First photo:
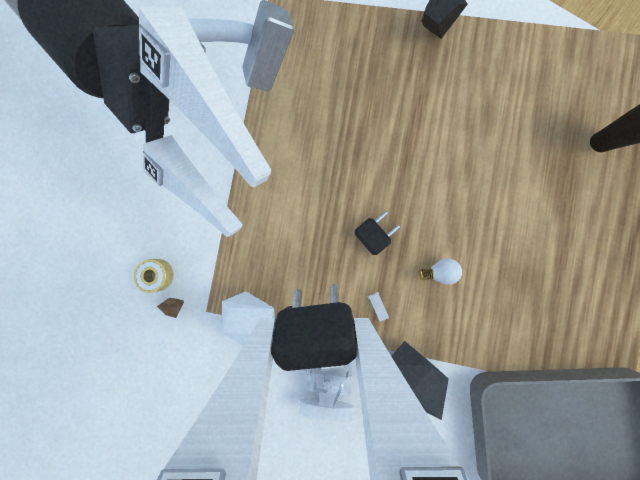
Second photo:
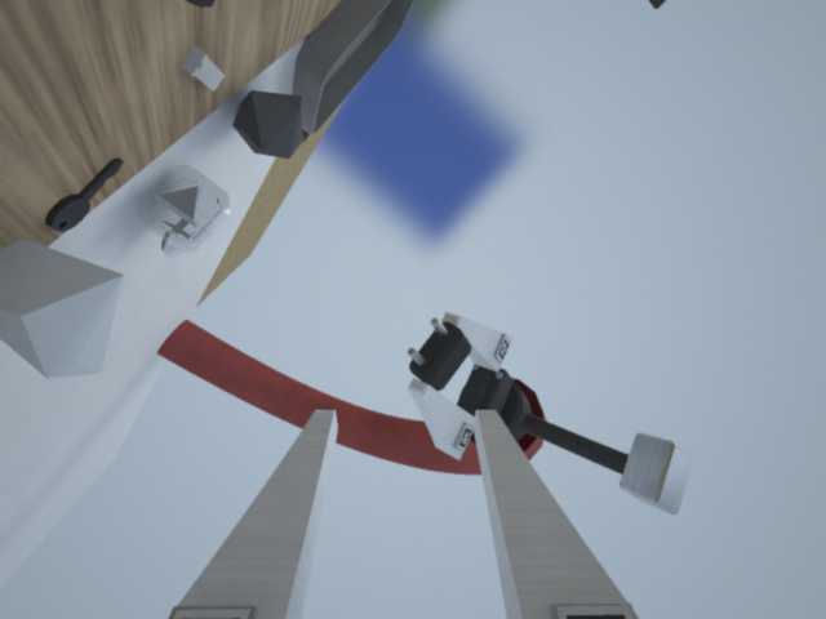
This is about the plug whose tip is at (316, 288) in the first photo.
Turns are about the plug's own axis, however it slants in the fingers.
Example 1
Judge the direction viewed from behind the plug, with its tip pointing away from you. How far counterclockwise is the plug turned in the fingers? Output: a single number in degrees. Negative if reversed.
11.6

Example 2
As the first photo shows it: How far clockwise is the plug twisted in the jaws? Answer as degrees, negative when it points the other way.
-11.6

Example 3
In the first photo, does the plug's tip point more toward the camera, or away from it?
Away

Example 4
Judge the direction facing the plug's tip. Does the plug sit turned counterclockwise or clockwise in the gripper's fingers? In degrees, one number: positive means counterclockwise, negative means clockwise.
-11.6
